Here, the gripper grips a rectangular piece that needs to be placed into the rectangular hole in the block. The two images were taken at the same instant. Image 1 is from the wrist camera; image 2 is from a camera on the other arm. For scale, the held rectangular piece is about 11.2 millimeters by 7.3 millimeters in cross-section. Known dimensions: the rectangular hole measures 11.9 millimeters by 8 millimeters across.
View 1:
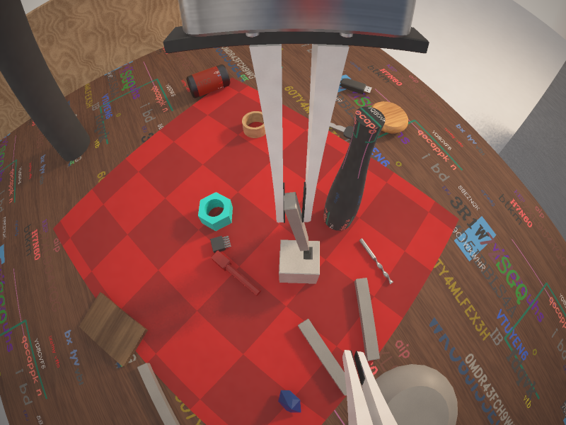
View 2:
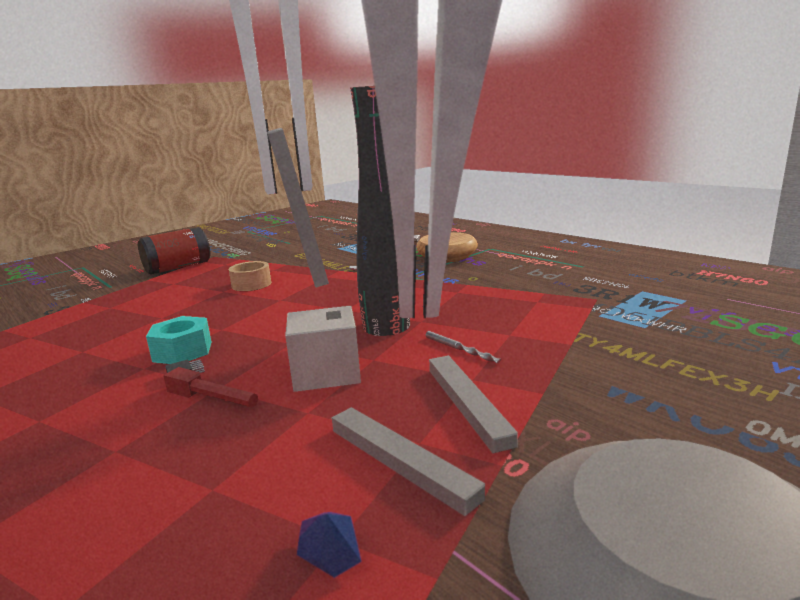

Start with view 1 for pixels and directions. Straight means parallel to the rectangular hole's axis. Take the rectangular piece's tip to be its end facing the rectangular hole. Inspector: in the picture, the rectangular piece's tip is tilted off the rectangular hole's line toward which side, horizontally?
Right
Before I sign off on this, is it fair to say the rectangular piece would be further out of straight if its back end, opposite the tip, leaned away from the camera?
No
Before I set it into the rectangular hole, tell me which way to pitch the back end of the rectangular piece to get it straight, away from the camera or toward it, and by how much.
Away from the camera by 4.0°
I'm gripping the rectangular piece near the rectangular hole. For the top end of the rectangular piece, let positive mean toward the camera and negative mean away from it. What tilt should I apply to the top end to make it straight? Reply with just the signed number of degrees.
-4.0
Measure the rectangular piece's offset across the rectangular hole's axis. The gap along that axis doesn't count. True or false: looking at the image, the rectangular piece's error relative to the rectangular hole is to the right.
False
